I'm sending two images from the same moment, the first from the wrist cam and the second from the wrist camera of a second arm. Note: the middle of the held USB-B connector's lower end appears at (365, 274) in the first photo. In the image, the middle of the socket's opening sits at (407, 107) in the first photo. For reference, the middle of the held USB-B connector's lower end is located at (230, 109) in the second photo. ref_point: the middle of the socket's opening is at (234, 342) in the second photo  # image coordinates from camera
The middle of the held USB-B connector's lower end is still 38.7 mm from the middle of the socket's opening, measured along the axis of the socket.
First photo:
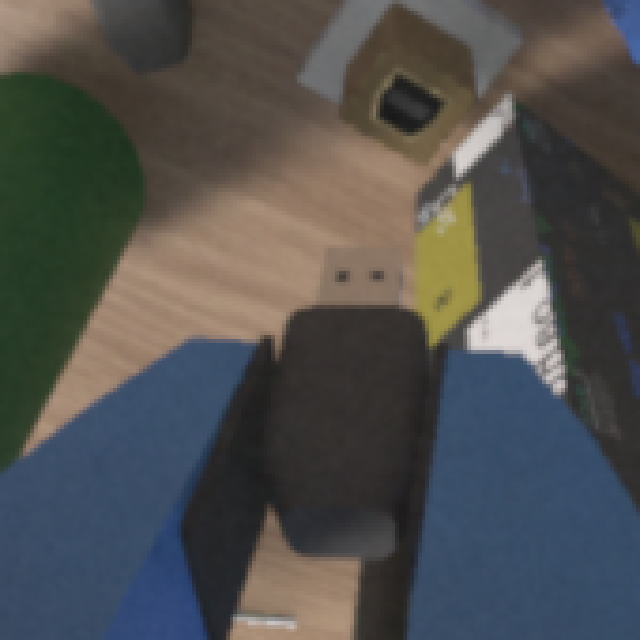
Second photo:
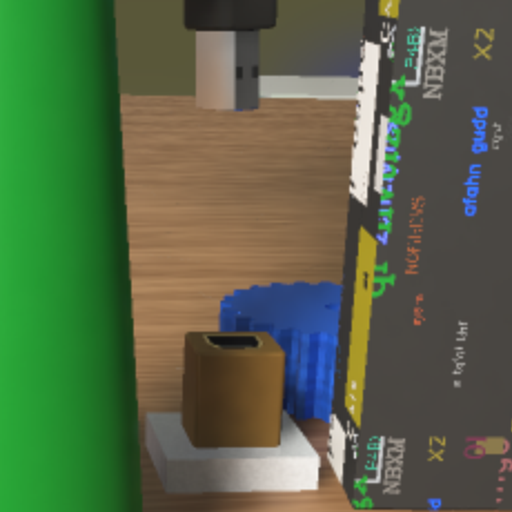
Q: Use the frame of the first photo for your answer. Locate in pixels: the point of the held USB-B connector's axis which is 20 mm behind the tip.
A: (352, 397)

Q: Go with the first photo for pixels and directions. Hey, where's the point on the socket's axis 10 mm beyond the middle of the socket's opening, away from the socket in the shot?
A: (407, 141)

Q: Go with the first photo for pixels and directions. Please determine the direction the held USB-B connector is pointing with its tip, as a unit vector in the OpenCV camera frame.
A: [-0.08, -0.52, 0.85]

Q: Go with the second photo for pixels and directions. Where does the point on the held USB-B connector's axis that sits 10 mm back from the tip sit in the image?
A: (230, 42)

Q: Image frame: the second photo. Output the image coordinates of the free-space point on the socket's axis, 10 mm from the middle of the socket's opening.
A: (237, 284)

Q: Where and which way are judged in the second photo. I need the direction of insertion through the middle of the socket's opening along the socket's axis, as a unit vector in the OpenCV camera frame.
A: [-0.04, 0.92, 0.39]

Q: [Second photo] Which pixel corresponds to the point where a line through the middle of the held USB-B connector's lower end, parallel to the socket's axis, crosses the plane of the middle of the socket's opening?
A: (218, 346)

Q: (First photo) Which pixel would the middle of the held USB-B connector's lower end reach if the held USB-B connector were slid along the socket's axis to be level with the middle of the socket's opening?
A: (376, 111)

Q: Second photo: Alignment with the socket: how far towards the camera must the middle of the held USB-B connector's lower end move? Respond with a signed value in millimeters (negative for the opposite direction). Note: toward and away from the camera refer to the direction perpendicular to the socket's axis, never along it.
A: -3.6

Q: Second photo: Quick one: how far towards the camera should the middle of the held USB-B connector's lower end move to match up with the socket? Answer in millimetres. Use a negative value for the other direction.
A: -3.6

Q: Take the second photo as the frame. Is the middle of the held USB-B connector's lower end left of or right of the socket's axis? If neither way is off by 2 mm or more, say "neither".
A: left

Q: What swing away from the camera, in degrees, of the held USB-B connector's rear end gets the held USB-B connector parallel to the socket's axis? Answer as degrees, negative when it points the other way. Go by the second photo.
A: -1

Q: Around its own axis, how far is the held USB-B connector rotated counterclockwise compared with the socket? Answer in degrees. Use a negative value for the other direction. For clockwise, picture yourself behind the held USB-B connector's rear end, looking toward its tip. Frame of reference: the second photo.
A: 34

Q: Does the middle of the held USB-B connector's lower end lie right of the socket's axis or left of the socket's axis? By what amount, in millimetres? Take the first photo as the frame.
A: 4.4 mm left

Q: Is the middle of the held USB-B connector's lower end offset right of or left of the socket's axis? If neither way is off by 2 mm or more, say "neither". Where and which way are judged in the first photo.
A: left
